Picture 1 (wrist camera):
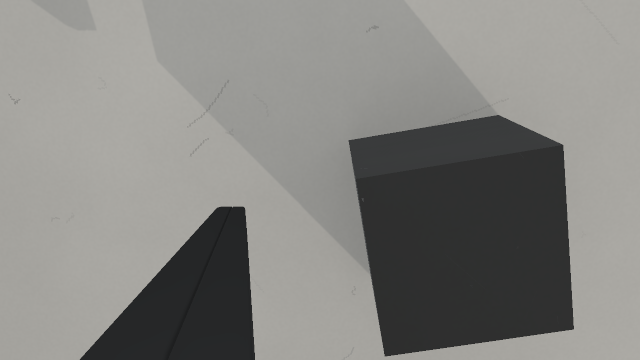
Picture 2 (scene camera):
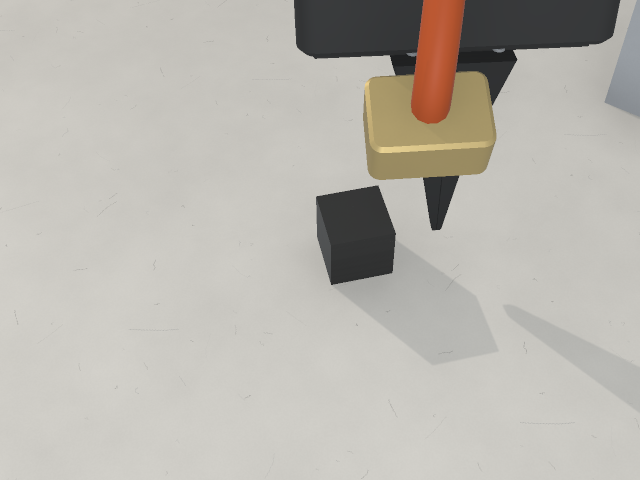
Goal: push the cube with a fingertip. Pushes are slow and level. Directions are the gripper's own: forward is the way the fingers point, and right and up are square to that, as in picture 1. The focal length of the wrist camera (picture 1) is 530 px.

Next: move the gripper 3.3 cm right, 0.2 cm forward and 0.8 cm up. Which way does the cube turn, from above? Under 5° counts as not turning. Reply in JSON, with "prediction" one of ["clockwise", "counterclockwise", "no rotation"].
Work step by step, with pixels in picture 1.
The push goes from [233, 217] to [427, 170].
In picture 1, it goes mostly right.
The center of mass is at [447, 223]. Projected to the push's height, it's at [456, 237].
The push's line passes above the center of mass.
Pushing right, above the center of mass, turns it clockwise.
Answer: {"prediction": "clockwise"}

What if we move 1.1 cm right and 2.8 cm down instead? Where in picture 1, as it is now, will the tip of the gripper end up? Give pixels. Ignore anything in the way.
[299, 340]

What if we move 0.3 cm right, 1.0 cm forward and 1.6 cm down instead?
[260, 261]
